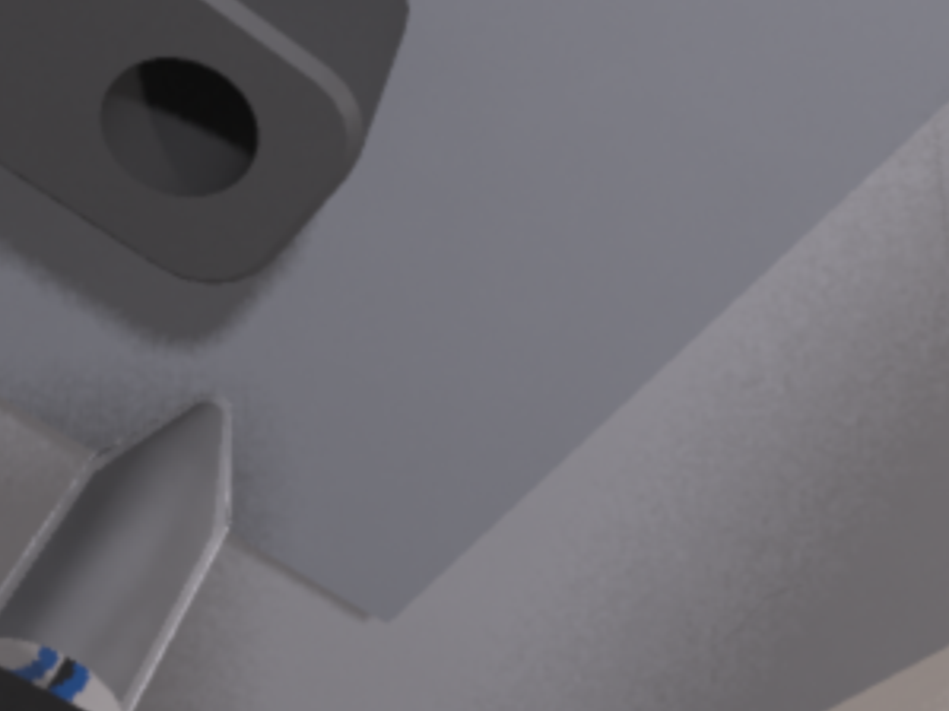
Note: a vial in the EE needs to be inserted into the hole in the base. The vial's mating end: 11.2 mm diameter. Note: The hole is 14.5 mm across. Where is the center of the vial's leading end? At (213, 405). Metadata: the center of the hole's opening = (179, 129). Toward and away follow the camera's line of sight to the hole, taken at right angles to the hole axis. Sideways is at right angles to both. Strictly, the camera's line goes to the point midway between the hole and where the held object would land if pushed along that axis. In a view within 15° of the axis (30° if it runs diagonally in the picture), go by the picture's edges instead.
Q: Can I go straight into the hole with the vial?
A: Not yet. Tilt the vial's rear end 6° right and 10° toward the camera, pivoting on its tip. Move the vial 13.1 mm left and 5.1 mm toward the camera. Then slide it straight in.
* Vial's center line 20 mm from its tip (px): (86, 615)
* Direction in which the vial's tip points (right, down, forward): [0.16, -0.52, 0.84]
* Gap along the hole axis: 26.8 mm
